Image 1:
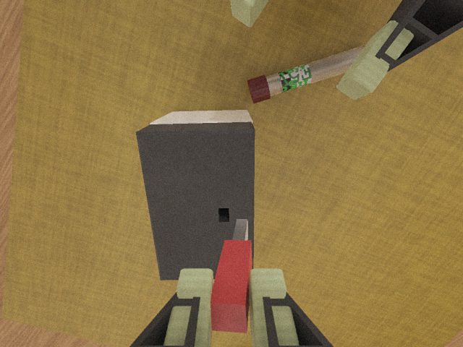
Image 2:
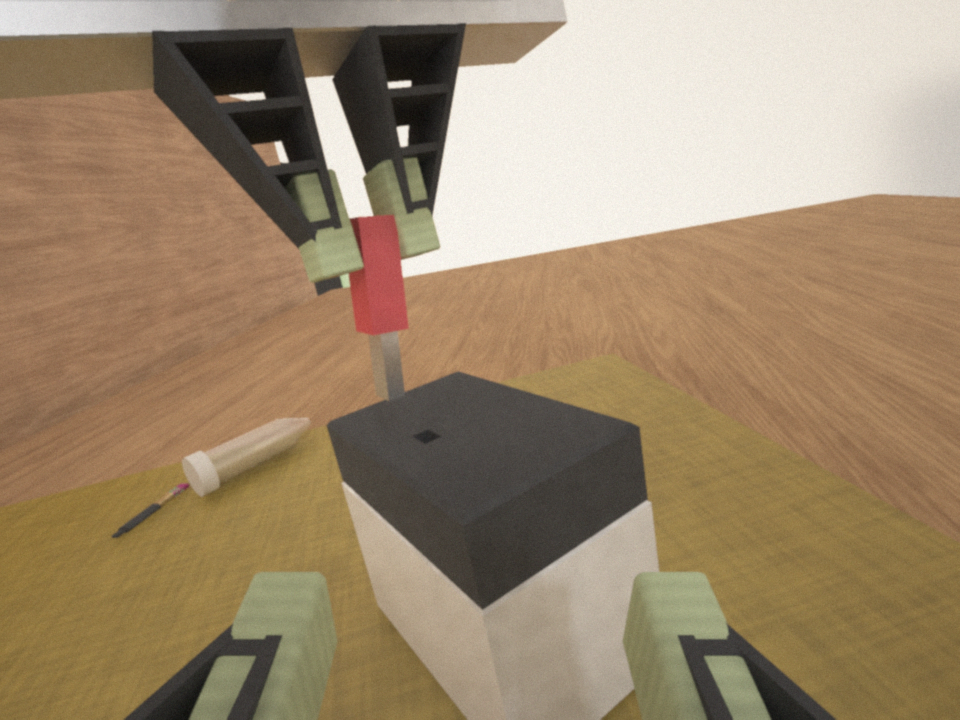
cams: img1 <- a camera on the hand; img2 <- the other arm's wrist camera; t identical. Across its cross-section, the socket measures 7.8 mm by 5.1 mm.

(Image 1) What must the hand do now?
Swing the held piece's tail end 7° right, pivoting on its leading end. Turn it 2° clockwise, as seen from its tail end. Move the held piece 8.4 mm left and 4.2 mm away from the camera. Then push it straight in.

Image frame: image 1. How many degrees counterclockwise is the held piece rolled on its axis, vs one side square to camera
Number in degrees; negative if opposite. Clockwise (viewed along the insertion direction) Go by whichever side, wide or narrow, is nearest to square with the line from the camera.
11

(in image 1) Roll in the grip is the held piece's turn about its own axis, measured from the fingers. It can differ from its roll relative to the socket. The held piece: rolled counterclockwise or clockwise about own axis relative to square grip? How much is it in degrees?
Counterclockwise, 4°
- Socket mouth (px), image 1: [223, 215]
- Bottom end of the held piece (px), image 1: [242, 226]
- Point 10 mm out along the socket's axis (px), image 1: [223, 226]
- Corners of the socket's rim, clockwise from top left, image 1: [218, 208], [228, 208], [229, 221], [219, 222]
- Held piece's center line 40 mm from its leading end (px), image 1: [229, 307]
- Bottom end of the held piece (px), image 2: [390, 396]
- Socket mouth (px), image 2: [426, 436]
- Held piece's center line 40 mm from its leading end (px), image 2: [369, 231]
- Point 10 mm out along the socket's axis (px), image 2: [418, 402]
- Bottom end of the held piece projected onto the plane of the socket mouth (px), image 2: [405, 453]
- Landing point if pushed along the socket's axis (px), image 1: [241, 207]
